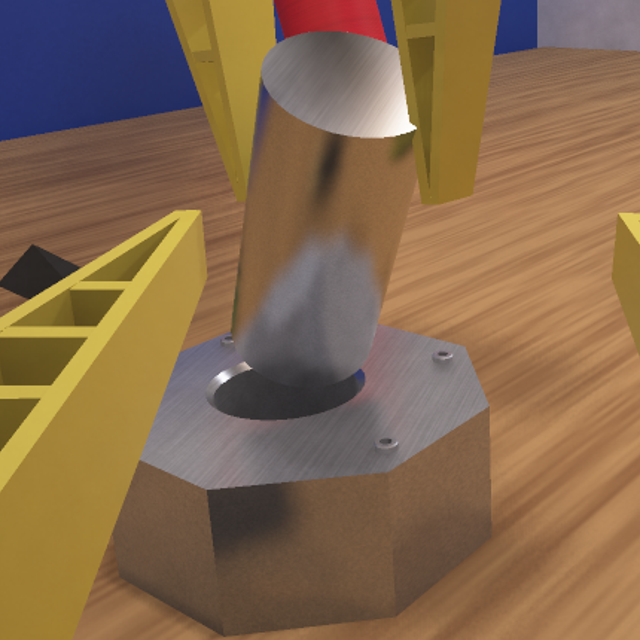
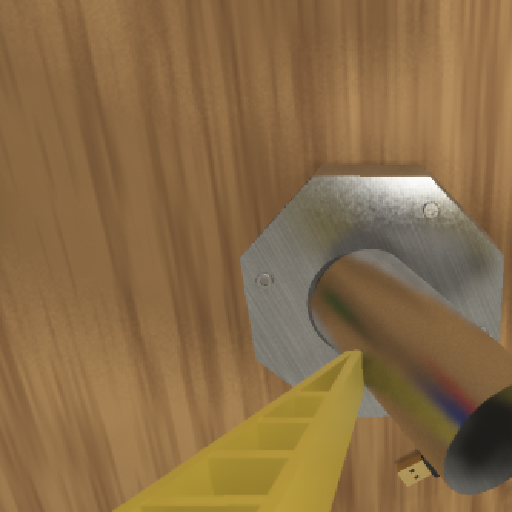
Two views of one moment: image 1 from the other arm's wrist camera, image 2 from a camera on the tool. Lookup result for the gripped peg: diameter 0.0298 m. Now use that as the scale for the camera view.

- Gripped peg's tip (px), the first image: (302,331)
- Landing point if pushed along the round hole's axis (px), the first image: (306,374)
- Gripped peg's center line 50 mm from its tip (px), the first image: (338,148)
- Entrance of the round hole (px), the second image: (364,307)
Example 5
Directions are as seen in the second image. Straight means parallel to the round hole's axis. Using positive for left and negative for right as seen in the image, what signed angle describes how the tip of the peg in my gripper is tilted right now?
29°
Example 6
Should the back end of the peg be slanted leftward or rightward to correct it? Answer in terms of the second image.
It should be slanted leftward.
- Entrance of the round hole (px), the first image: (286,384)
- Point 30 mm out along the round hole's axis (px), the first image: (274,247)
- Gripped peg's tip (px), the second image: (362,299)
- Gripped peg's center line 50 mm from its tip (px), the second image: (464,401)
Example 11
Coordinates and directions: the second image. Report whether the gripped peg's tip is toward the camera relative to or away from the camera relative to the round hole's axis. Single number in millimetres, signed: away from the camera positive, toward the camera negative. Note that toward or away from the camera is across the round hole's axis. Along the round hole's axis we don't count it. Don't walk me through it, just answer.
-5.8
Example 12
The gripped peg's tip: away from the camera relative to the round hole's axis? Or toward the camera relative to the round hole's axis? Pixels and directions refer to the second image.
Toward
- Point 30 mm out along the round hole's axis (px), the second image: (361,347)
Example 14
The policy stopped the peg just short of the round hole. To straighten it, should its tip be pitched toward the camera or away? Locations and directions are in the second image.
Its tip should be pitched away from the camera.
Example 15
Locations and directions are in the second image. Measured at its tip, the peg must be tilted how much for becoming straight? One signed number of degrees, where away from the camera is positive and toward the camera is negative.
+9°
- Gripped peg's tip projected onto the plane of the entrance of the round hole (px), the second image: (363,288)
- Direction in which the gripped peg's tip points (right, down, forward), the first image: [-0.23, 0.70, 0.68]
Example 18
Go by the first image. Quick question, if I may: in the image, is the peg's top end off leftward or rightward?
It is off 10° rightward.
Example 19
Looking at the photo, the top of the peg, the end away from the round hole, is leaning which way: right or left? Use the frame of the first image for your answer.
right
